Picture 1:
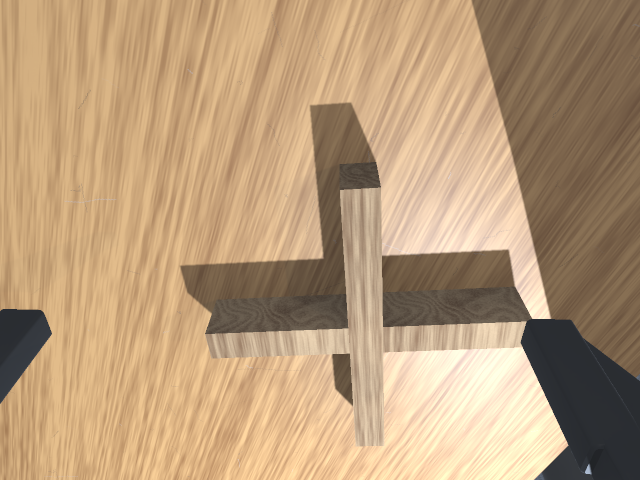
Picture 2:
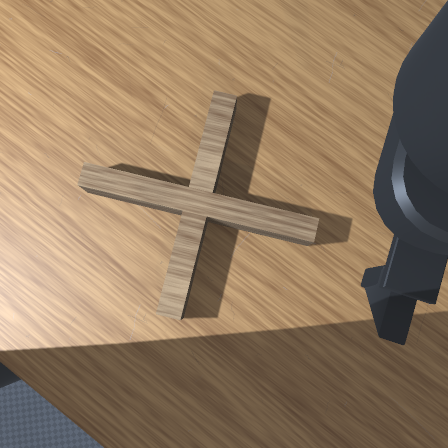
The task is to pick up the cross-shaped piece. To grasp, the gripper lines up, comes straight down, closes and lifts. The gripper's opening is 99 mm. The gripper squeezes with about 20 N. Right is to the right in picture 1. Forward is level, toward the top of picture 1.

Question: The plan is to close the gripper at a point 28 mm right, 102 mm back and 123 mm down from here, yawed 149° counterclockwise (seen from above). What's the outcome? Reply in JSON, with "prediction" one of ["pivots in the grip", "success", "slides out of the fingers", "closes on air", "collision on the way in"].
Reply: {"prediction": "success"}
